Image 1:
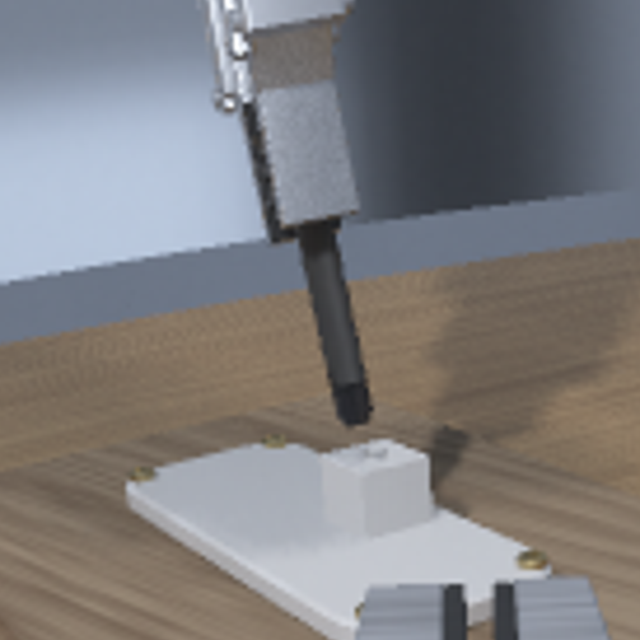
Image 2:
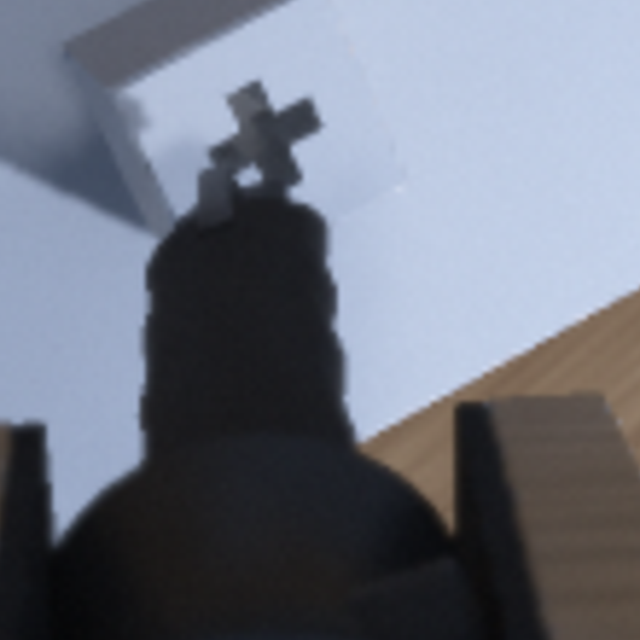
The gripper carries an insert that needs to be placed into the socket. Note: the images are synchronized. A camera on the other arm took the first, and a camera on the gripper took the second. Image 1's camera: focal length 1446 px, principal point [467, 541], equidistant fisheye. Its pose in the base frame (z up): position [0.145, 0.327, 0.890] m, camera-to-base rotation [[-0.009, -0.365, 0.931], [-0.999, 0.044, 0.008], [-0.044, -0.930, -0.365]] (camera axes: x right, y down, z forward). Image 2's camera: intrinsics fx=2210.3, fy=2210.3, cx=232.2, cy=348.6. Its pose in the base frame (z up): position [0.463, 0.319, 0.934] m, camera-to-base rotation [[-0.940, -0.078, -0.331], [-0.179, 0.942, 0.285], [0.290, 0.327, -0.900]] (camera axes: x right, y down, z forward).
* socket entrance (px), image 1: [374, 454]
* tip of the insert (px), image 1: [357, 425]
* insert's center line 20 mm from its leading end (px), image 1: [336, 326]
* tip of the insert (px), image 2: [234, 201]
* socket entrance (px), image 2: [265, 138]
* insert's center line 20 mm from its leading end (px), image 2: [240, 346]
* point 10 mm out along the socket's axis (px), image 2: [315, 179]
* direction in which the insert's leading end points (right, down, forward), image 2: [-0.02, -0.45, 0.89]
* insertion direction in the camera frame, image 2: [-0.29, -0.33, 0.90]
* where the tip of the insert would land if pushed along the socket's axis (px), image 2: [210, 179]
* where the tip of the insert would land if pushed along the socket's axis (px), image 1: [359, 450]
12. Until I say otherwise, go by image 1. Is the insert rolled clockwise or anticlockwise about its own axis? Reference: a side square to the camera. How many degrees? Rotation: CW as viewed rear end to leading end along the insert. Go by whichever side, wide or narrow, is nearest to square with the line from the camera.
Hard to tell from this view: somewhere between 21 deg clockwise and 38 deg anticlockwise. I'd look again from closer, or from another side.
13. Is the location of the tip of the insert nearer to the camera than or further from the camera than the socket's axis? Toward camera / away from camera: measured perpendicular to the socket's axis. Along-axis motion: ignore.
further
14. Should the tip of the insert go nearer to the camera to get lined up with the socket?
yes
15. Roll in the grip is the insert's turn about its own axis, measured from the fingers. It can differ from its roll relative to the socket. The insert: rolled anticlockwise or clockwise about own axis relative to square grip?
anticlockwise
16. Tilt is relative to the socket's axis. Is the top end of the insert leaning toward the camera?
No
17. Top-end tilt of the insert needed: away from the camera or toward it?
The top end needs tilting 15° toward the camera.
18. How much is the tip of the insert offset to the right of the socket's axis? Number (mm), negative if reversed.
-2.8
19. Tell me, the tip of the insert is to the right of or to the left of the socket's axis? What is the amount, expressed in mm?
2.8 mm left
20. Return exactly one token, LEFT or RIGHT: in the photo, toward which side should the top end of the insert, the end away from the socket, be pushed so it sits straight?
RIGHT
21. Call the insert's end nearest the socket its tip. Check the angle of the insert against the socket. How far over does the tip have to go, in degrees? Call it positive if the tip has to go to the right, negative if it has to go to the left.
-9°
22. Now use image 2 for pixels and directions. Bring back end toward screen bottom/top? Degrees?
Toward screen top, 7°
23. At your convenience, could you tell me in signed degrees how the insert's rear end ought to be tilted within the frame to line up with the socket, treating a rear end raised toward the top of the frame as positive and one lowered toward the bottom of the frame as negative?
+7°
